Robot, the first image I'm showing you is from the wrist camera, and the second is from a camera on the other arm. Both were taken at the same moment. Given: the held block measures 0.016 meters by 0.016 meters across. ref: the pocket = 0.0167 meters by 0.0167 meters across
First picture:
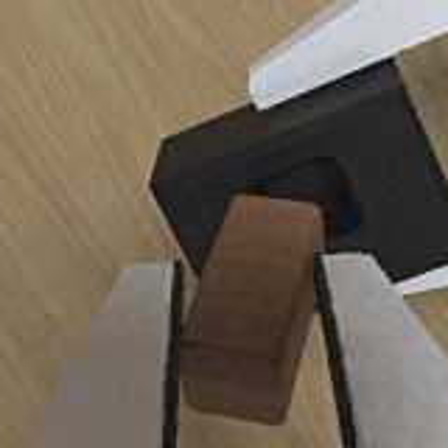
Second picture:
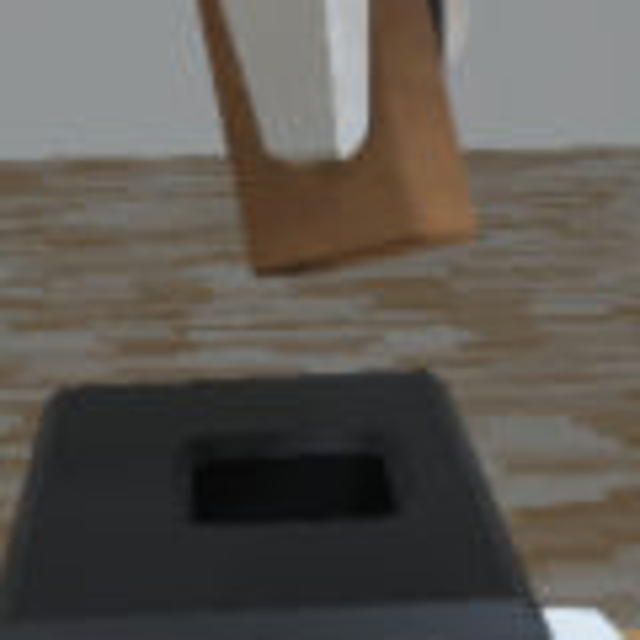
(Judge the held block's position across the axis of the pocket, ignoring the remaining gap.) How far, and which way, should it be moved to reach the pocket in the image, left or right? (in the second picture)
7 mm left
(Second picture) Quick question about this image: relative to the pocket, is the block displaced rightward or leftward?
It's displaced rightward.
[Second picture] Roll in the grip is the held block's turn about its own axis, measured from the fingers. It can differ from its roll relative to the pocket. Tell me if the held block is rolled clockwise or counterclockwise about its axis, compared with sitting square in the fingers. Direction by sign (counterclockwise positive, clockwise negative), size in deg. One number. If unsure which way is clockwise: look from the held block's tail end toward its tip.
4
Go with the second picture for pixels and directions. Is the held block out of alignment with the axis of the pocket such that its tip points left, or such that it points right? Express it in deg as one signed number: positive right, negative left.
10
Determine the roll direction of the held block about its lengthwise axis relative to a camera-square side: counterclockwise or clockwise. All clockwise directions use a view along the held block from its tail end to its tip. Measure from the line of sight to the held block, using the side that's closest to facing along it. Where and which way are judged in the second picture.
Clockwise
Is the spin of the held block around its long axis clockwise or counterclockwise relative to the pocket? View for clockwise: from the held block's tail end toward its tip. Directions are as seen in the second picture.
Clockwise
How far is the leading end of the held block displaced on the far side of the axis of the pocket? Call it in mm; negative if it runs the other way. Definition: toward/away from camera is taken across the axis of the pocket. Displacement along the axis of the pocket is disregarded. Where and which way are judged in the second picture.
3
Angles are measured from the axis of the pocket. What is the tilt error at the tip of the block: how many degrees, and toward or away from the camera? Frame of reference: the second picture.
18° toward the camera
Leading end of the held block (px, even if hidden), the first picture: [279, 231]
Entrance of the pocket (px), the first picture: [307, 211]
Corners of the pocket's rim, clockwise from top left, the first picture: [251, 190], [330, 159], [364, 231], [285, 261]
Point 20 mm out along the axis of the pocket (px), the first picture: [311, 267]
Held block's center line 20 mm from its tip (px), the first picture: [250, 321]
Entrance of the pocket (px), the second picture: [290, 473]
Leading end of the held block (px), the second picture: [368, 258]
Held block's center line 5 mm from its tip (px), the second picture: [356, 199]
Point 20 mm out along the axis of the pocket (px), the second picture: [281, 238]
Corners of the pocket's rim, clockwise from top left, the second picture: [190, 442], [381, 433], [403, 509], [188, 519]
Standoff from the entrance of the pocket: 17 mm
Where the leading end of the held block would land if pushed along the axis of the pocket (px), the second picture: [374, 457]
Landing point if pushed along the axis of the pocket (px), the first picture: [279, 185]
